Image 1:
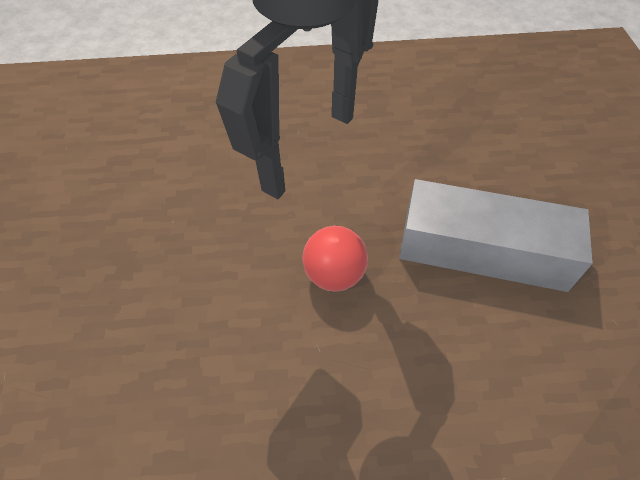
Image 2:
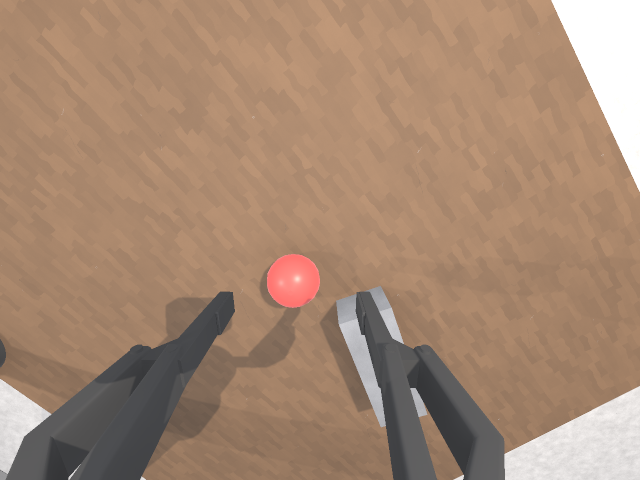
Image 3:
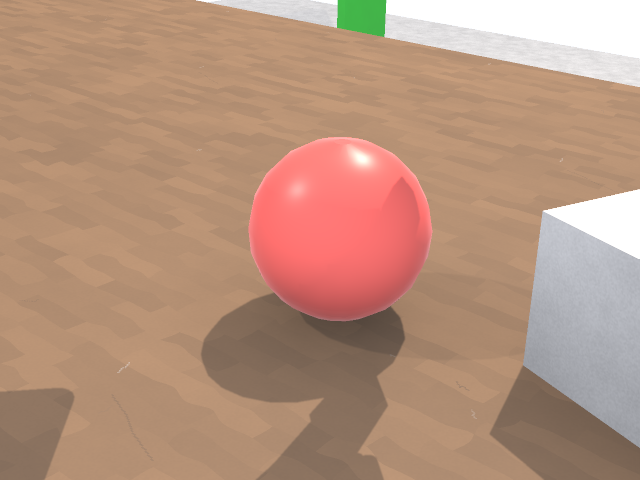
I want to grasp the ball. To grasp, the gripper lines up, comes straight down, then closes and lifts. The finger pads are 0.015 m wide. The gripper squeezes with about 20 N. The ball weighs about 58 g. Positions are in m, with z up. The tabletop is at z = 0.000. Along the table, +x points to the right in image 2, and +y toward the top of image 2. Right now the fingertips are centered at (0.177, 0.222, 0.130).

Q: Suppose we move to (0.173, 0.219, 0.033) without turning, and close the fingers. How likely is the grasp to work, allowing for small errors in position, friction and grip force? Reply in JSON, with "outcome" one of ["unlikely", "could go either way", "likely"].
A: {"outcome": "unlikely"}

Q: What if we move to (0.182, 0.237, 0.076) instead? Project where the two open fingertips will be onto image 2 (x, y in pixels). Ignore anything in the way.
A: (260, 253) and (354, 252)

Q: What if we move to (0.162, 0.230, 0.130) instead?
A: (210, 291) and (334, 291)

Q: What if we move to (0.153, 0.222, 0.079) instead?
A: (226, 271) and (320, 271)

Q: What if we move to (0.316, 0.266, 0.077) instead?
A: (422, 220) and (522, 219)
